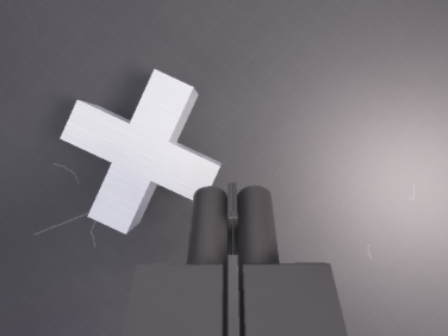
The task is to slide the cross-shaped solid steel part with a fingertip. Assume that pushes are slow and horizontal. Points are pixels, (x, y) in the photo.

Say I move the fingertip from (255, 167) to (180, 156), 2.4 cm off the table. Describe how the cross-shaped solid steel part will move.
It slides along with almost no turn.
